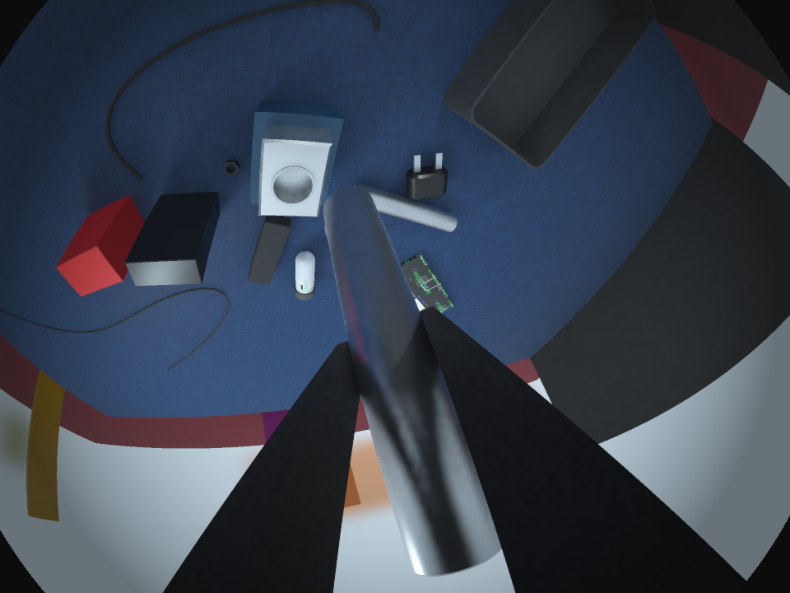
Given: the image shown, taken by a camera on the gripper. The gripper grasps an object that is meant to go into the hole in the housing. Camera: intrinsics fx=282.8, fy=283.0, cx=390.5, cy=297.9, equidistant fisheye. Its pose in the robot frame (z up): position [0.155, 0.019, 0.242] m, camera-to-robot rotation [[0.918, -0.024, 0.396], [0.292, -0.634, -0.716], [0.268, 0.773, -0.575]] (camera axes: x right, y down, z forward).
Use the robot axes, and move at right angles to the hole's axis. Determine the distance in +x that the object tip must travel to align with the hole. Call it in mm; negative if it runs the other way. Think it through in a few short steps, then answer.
Move right ≈ -27.0 mm, along [0.97, 0.25, 0.00]
Move away from the camera ≈ 20.1 mm, along [0.25, -0.97, 0.00]
x: -27.0 × 0.97 + 20.1 × 0.25 = -21.2 mm
Answer: -21.2

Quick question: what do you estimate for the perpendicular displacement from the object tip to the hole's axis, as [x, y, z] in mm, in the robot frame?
[-21.2, -26.1, 0.0]

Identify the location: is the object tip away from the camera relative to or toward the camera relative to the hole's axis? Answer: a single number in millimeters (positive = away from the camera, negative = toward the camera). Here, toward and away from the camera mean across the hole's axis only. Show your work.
Leading end at (348, 209), hole at (292, 187)
Gap along the axis ≈ 64.3 mm
Pushed straight in, it lands at (332, 152)
Its miss has a component of 28.3 px toward the camera
Scale that way ≈ 1.41 px/mm
Offset = 28.3 / 1.41 = 20.1 mm
Answer: -20.1

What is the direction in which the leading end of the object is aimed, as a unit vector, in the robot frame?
[0.00, 0.00, -1.00]

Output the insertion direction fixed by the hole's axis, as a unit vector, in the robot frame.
[0.00, 0.00, -1.00]
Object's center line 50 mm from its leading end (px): (376, 300)
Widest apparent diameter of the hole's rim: 39 px
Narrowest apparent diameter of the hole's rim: 34 px
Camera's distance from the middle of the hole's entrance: 18.8 cm
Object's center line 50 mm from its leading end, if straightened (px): (376, 300)
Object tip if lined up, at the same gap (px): (294, 253)
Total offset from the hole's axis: 33.6 mm
